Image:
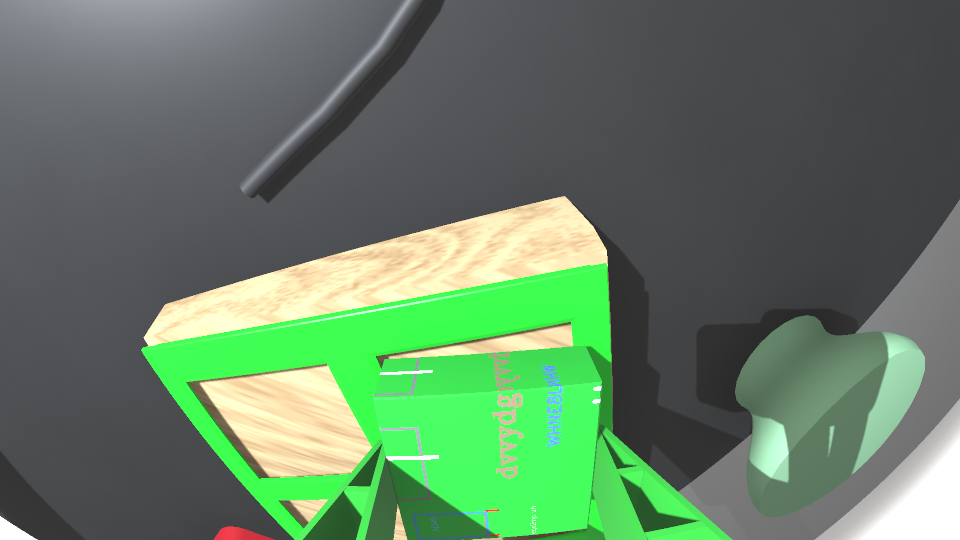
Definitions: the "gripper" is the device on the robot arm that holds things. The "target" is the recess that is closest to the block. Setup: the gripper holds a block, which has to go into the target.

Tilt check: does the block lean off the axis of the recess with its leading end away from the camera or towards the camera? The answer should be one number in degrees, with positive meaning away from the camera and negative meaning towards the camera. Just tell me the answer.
11

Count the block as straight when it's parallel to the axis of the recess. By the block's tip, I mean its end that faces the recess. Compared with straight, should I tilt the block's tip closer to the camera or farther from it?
Closer to the camera.

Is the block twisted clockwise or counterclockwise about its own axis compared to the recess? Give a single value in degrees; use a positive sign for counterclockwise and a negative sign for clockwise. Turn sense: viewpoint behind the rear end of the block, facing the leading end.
-8

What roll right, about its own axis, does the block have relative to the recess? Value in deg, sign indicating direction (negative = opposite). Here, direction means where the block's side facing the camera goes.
8

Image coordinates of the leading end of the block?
(490, 431)

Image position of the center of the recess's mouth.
(489, 409)

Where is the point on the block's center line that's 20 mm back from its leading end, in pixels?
(493, 476)

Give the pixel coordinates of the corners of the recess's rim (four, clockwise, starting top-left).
(375, 358), (571, 323), (582, 446), (427, 470)

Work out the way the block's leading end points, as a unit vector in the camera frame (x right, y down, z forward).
[-0.03, -0.33, 0.94]

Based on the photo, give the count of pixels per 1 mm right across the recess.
3.1

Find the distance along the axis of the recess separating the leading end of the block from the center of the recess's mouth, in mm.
9 mm

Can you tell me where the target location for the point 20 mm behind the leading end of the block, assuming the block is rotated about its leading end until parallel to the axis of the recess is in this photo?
(494, 485)

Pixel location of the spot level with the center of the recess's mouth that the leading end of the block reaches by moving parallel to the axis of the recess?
(488, 409)

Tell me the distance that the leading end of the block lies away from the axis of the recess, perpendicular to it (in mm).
0 mm
